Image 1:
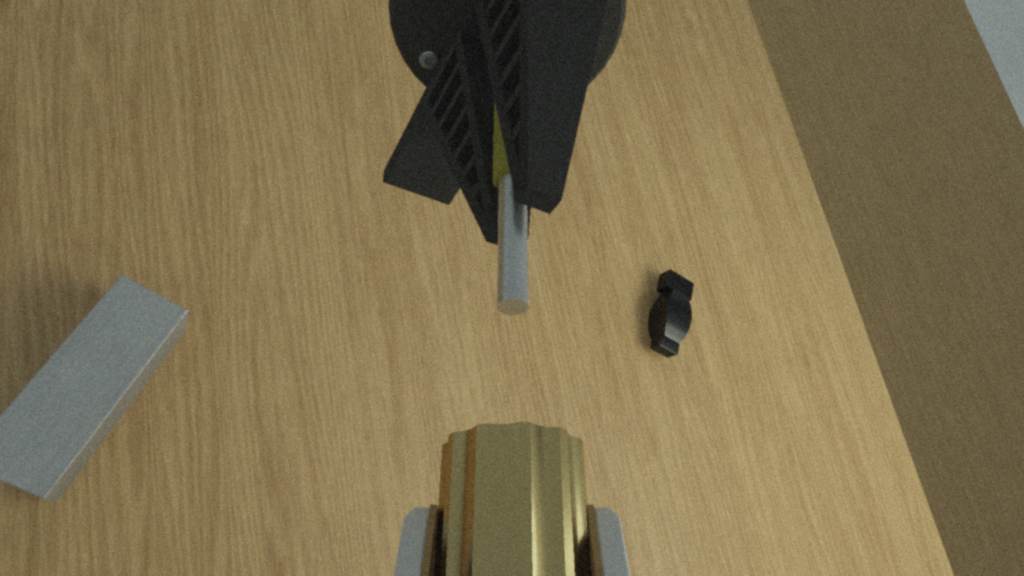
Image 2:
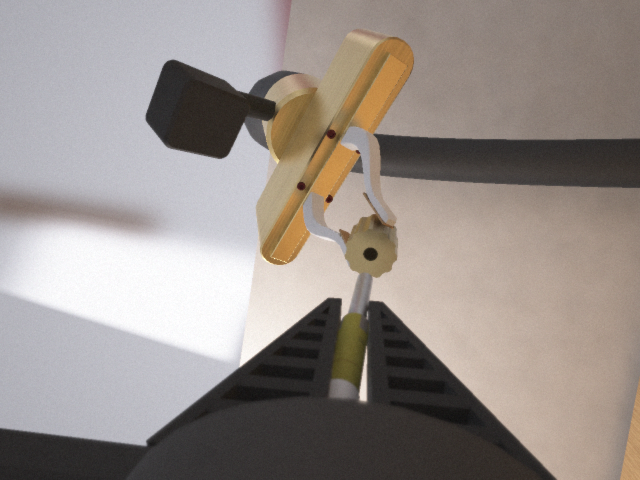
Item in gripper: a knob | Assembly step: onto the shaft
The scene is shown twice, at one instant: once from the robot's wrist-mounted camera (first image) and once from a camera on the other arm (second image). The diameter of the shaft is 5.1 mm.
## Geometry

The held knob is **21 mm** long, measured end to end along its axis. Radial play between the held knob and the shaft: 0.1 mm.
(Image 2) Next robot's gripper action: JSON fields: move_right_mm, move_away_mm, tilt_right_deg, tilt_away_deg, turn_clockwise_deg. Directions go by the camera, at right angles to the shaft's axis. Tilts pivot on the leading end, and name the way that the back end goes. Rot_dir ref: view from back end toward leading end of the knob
{"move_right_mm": 0.0, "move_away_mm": 0.0, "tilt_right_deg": 0, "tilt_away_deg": 0, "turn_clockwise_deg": 0}
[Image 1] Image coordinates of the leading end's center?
(512, 446)
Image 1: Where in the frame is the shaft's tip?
(512, 307)
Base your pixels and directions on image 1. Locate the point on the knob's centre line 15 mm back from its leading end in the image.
(513, 563)
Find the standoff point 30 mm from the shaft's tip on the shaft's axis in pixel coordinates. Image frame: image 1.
(512, 501)
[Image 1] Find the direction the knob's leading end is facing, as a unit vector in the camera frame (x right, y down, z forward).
[0.00, -0.84, 0.54]
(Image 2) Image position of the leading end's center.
(370, 254)
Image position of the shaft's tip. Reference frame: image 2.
(364, 280)
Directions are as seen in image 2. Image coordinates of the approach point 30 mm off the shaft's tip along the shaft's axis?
(372, 247)
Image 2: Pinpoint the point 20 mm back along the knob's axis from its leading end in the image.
(374, 236)
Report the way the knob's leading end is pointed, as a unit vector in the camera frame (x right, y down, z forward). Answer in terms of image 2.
[-0.20, 0.33, -0.92]
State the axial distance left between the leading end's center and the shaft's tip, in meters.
0.023 m
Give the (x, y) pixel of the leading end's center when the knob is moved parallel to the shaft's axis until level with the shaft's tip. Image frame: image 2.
(364, 280)
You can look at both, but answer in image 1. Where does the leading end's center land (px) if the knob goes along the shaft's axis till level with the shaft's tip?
(512, 307)
